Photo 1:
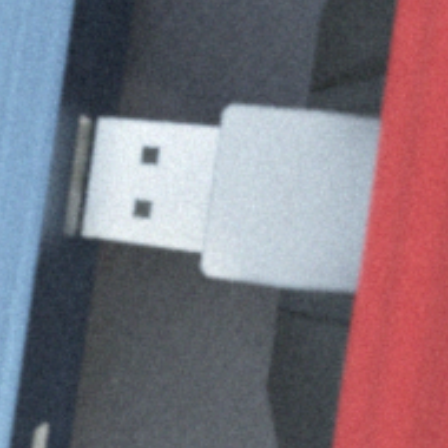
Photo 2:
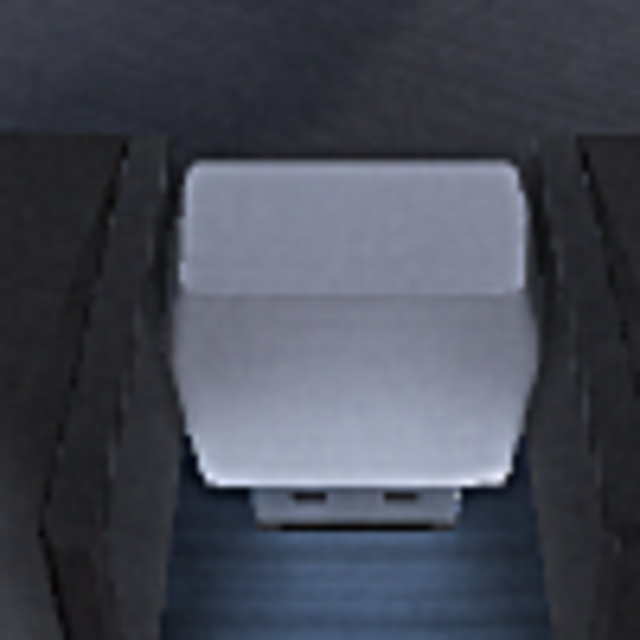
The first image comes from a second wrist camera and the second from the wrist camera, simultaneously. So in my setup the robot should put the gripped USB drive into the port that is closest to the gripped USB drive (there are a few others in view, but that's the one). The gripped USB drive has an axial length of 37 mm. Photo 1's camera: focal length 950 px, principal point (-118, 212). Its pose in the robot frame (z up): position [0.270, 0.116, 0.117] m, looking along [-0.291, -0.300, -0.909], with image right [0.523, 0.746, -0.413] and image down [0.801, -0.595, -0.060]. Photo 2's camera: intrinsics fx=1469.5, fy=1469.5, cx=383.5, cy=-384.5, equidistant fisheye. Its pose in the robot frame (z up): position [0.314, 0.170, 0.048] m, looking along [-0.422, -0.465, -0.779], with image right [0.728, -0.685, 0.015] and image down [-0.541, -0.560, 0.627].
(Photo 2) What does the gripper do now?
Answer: It's lined up and straight, so slide it straight in.
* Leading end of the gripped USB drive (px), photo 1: (93, 177)
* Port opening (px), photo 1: (78, 176)
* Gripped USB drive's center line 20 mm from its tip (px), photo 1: (305, 201)
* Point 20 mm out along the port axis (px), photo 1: (287, 200)
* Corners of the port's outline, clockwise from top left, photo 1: (81, 113), (91, 120), (74, 236), (64, 234)
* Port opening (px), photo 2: (356, 497)
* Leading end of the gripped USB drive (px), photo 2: (355, 490)
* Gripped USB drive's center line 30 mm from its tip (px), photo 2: (353, 299)
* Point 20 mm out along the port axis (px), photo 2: (355, 387)
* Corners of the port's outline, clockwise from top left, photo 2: (258, 461), (453, 461), (456, 530), (256, 531)
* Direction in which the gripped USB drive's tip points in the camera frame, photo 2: [-0.01, 0.78, 0.63]
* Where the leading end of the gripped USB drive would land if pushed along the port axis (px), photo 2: (355, 497)
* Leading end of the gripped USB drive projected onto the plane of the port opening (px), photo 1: (78, 176)

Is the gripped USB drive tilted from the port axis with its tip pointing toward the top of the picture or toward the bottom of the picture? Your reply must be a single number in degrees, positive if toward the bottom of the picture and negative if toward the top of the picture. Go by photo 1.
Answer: 0
